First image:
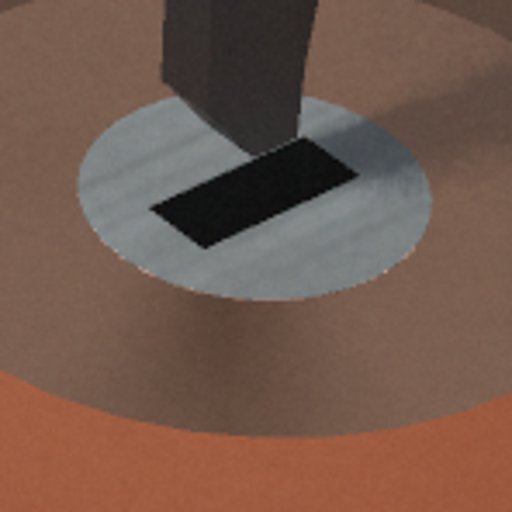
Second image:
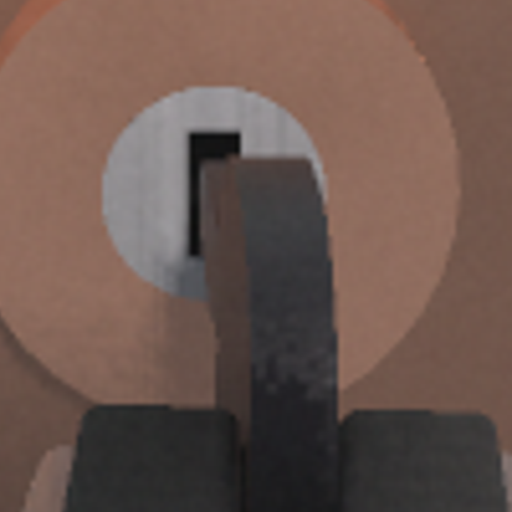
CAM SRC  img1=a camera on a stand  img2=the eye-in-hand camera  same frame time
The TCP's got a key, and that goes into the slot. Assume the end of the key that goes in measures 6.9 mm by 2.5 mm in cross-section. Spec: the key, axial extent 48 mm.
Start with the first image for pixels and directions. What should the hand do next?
It's lined up and straight, so slide it straight in.
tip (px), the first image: [253, 132]
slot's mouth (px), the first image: [254, 193]
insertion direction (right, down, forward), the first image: [-0.07, 0.72, 0.69]
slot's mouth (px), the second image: [213, 194]
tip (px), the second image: [220, 206]
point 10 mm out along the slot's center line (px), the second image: [223, 245]
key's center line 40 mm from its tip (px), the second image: [278, 458]
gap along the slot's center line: 2.6 mm
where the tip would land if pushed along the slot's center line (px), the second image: [218, 194]
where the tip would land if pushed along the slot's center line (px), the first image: [249, 190]
